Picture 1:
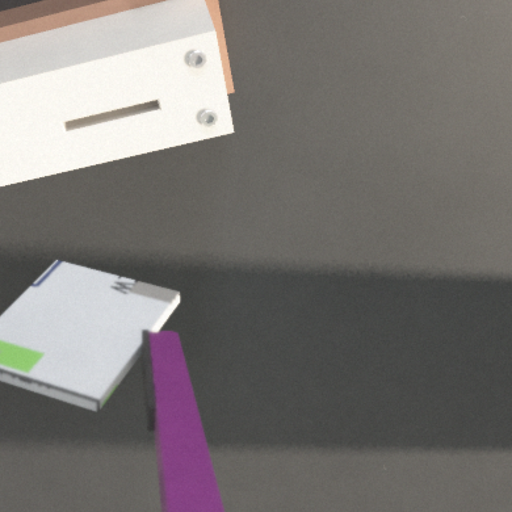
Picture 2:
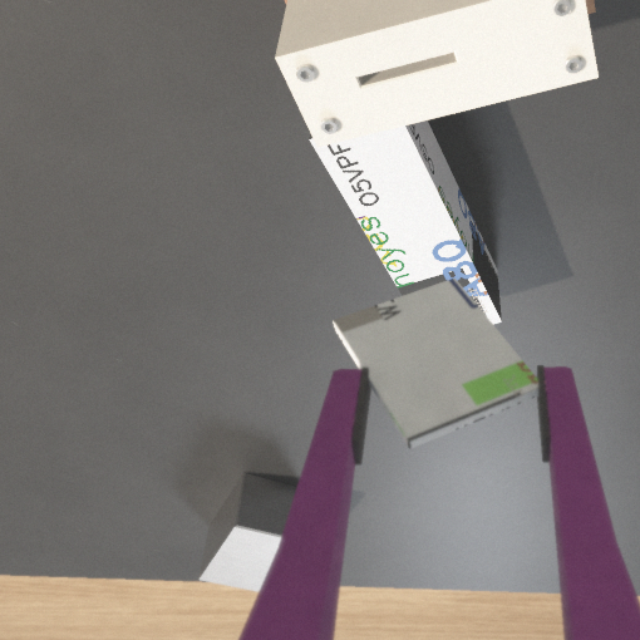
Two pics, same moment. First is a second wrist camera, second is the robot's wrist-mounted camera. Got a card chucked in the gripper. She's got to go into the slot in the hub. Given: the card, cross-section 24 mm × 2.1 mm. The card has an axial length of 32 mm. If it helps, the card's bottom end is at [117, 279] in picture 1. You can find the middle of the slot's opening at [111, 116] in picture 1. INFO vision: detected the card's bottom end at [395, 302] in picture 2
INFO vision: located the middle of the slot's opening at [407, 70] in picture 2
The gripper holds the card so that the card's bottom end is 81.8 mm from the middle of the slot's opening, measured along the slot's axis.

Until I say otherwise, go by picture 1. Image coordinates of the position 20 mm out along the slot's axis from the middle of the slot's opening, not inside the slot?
[111, 146]
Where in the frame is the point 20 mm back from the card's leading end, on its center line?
[63, 341]
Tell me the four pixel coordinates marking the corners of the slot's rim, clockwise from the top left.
[62, 122], [157, 100], [159, 109], [65, 132]
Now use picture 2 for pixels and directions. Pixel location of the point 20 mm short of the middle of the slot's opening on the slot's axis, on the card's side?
[406, 115]
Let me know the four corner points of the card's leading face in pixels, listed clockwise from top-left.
[332, 319], [454, 277], [454, 286], [334, 328]
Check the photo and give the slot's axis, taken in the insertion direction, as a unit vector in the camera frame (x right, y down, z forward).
[-0.06, -0.74, 0.67]
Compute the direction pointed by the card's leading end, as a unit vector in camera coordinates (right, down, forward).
[-0.49, -0.61, 0.62]
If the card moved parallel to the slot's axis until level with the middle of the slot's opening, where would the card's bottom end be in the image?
[402, 68]
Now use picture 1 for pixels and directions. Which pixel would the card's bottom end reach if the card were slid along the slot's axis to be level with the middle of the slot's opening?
[115, 118]
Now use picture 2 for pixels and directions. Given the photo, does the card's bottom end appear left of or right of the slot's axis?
Left
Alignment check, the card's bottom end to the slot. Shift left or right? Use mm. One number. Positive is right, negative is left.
+1
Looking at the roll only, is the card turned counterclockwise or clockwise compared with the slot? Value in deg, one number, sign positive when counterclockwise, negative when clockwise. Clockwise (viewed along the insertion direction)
-14
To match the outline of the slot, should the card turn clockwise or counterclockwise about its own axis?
Counterclockwise
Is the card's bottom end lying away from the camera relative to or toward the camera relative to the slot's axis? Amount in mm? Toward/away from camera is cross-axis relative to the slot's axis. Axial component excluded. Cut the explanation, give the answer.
0 mm
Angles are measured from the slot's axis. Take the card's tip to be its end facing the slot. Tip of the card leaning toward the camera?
No
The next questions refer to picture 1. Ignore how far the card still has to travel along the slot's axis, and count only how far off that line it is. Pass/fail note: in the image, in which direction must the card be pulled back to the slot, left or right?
Left
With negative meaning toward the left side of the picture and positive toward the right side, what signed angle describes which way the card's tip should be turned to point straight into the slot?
-26°
